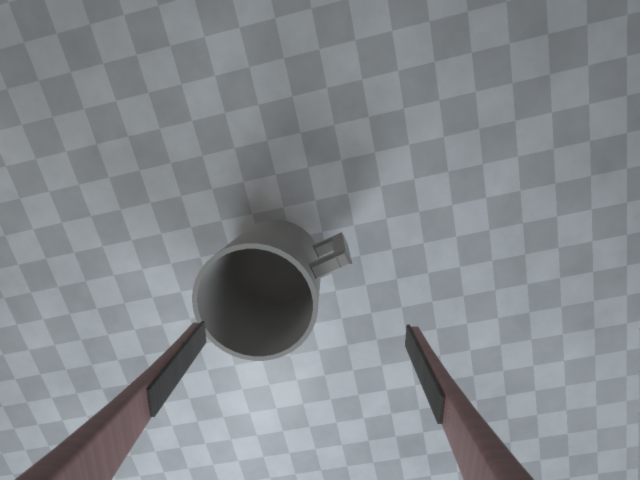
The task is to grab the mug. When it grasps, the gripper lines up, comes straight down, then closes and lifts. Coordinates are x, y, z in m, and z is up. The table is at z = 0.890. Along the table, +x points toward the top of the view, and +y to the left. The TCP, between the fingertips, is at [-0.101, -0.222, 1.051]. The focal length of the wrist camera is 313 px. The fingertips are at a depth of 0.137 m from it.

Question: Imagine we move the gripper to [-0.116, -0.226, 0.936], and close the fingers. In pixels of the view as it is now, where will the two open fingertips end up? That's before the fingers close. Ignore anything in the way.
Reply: [267, 276] and [375, 277]

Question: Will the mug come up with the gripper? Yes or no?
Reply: Yes
